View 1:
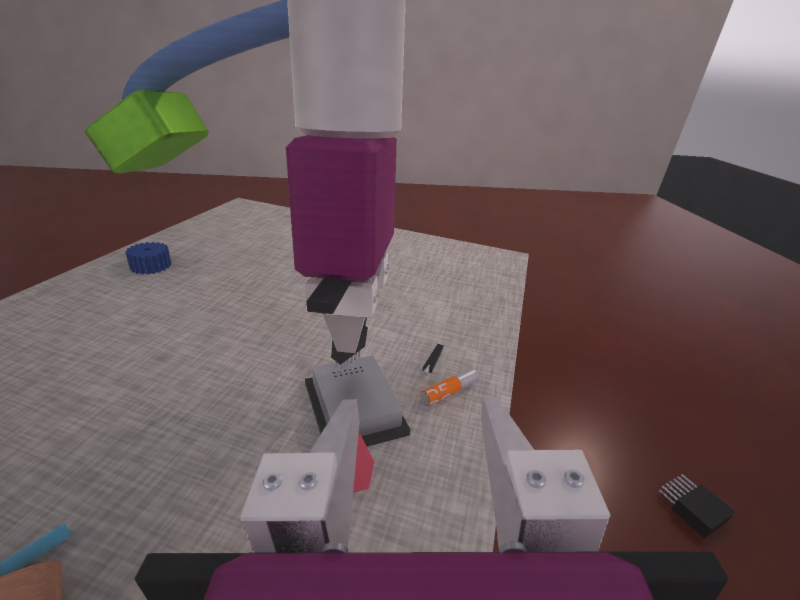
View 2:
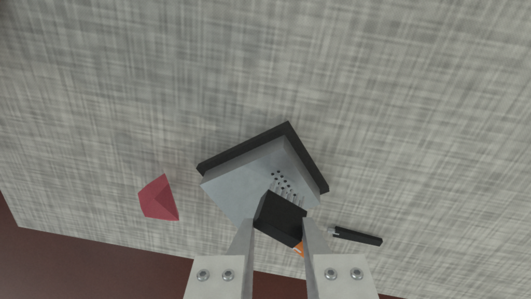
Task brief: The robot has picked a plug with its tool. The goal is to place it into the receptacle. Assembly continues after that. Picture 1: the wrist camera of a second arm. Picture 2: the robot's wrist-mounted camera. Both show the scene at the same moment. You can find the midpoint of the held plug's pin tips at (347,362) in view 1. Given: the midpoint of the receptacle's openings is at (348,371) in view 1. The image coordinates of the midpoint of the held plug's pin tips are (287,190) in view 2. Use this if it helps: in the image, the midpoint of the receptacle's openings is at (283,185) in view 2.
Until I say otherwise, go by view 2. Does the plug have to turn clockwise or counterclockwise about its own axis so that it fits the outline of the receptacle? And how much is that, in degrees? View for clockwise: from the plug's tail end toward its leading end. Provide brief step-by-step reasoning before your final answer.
Across its leading end, its midline runs from (273,182) to (302,198)
Matched to the receptacle, that would run from (279,178) to (295,202)
So it's rolled about 30° counterclockwise
=> Clockwise, 30°
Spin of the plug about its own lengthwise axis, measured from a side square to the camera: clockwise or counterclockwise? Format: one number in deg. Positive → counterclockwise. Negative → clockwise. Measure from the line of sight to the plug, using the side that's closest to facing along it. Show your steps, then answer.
Across its leading end, its midline runs from (273,182) to (302,198)
Square to the camera, that would run from (271,185) to (304,195)
So it's rolled about 20° clockwise
=> -20
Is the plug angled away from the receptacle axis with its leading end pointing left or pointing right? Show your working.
Leading end at (287,190)
20 mm back along its center line: (279,221)
If it were straight, that would be at (285,219)
The difference has a component of 6.4 px left
At about 2.2 px/mm, that's 6.4 / 2.2 = 2.9 mm
Its tail end leans asin(2.9 / 20) = 8° that way, so its leading end points right
=> Right
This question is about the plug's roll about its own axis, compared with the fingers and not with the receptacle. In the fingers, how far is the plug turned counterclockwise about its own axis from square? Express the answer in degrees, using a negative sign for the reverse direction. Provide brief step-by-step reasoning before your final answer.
Across its leading end, its midline runs from (273,182) to (302,198)
Square in the fingers, that would run from (271,187) to (304,193)
So it's rolled about 30° clockwise
=> -30
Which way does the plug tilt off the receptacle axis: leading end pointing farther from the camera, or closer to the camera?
Closer
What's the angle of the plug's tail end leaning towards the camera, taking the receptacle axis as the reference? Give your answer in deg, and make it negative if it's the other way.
-6
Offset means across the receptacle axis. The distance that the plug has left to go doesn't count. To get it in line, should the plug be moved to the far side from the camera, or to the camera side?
To the far side from the camera, 1.3 mm.
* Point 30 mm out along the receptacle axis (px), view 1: (349,333)
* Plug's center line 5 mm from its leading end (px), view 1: (347,356)
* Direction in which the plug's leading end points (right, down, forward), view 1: [-0.15, 0.75, 0.64]
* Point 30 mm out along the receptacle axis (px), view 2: (280,228)
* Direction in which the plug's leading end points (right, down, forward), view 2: [0.26, -0.61, 0.75]
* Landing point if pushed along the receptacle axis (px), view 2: (288,183)
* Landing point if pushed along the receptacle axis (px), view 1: (347,368)
